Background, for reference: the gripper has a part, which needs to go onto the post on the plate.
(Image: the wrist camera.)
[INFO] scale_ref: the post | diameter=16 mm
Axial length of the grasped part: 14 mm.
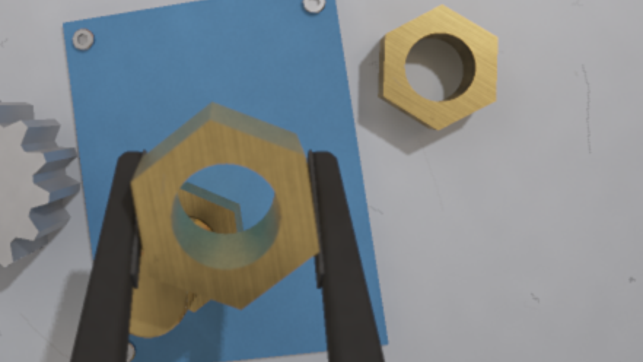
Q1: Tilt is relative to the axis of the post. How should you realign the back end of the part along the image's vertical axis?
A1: Tilt it up
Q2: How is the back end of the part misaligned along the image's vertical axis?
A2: Tilted down
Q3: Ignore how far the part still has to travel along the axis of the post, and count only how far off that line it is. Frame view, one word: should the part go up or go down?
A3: down
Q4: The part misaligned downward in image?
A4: No
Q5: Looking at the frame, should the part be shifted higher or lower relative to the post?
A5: Lower
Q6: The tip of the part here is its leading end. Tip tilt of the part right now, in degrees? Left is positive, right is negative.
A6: +7°
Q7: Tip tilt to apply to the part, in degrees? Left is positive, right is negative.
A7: -7°
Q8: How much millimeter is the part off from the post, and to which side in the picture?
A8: 15.7 mm to the right
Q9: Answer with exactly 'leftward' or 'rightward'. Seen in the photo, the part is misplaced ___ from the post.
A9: rightward
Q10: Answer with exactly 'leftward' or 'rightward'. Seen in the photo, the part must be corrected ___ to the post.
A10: leftward
